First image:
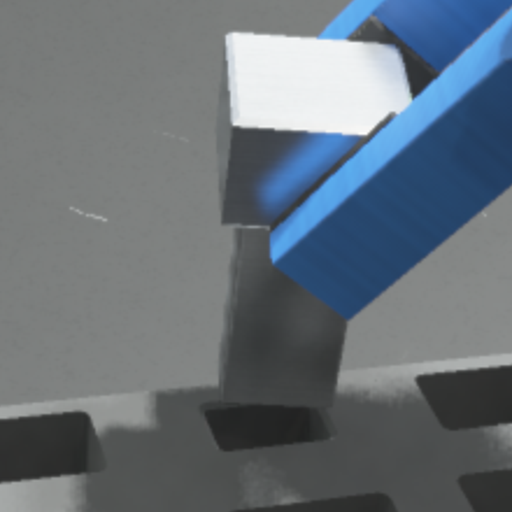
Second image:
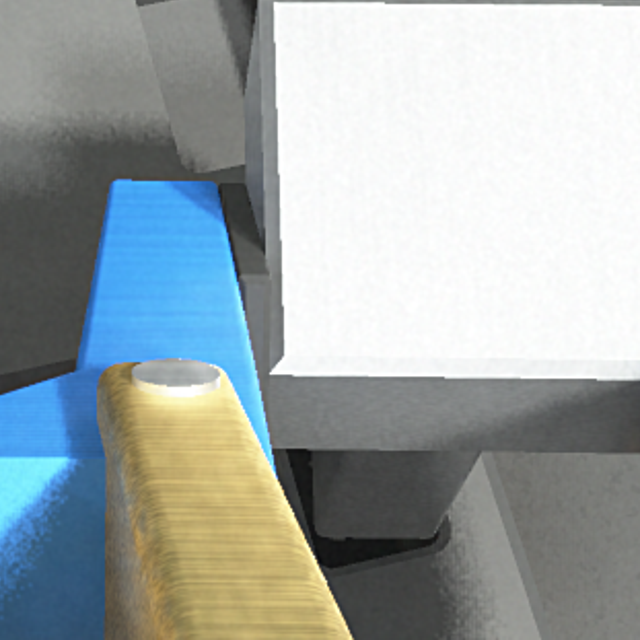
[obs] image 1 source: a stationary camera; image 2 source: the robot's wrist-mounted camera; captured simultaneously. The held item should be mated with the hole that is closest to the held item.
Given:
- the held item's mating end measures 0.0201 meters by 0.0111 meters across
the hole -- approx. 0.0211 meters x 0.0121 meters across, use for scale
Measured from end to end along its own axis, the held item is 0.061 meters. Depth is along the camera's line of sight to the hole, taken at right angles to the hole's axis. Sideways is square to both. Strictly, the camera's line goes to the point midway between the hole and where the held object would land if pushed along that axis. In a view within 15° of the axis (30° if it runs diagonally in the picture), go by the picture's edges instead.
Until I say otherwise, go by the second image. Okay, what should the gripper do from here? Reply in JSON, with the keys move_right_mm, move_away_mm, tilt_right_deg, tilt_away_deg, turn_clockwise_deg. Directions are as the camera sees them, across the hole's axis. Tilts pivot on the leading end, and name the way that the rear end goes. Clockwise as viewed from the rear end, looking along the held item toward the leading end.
{"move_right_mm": -1.0, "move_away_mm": 0.1, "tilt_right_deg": 1, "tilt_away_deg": 1, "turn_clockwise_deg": -14}
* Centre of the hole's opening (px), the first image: [267, 420]
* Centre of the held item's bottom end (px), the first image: [274, 390]
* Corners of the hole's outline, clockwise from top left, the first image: [202, 406], [312, 394], [333, 435], [221, 448]
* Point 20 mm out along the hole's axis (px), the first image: [280, 330]
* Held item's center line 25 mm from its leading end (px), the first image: [291, 273]
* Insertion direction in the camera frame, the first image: [-0.10, 0.75, 0.65]
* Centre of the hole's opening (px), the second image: [351, 447]
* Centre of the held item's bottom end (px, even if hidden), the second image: [369, 433]
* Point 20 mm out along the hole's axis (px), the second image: [379, 382]
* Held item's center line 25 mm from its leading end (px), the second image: [403, 346]
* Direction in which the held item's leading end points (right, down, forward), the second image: [0.02, 0.46, 0.89]
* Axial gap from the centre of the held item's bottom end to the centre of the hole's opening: 6.3 mm
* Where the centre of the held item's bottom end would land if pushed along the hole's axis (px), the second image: [360, 452]
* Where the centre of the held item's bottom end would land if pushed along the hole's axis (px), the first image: [270, 417]
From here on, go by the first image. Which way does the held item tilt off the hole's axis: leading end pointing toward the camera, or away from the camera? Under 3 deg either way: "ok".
ok
